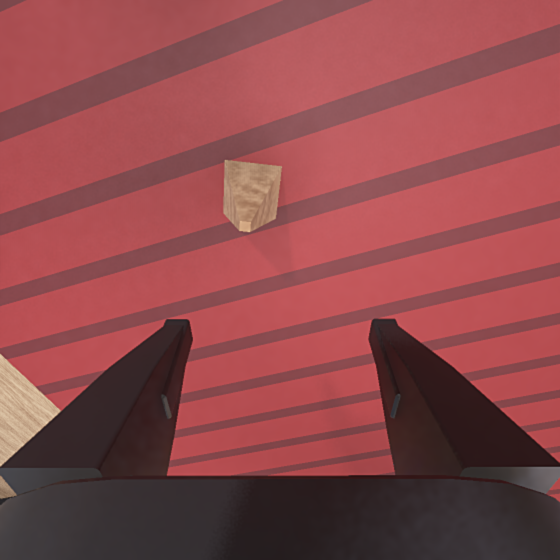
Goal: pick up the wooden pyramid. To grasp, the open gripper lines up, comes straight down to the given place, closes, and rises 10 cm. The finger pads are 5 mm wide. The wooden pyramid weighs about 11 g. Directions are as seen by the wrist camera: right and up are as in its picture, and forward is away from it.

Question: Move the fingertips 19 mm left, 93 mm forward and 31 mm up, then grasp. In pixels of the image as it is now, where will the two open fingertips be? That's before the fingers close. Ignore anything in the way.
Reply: (199, 247) and (291, 246)

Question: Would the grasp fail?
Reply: Yes.
